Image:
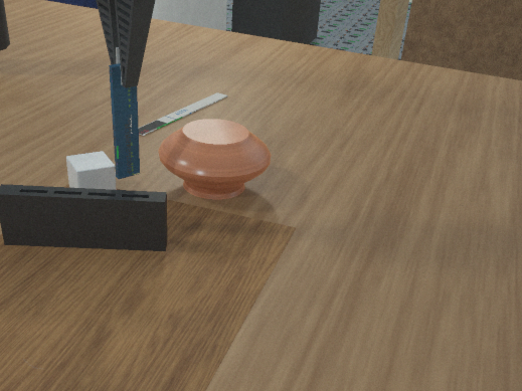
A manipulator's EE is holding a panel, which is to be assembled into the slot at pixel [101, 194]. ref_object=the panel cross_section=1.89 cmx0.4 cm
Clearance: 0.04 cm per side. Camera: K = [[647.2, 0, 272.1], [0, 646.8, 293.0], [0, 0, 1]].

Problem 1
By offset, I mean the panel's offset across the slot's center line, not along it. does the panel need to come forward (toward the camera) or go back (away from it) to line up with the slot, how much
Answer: forward, 28.3 mm
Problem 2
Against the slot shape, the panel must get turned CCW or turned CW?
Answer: CW
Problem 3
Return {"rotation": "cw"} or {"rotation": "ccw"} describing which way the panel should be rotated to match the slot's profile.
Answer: {"rotation": "cw"}
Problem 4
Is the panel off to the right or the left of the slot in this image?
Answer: The right
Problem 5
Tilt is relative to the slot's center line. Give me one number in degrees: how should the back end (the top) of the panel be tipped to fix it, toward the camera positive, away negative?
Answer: -5°
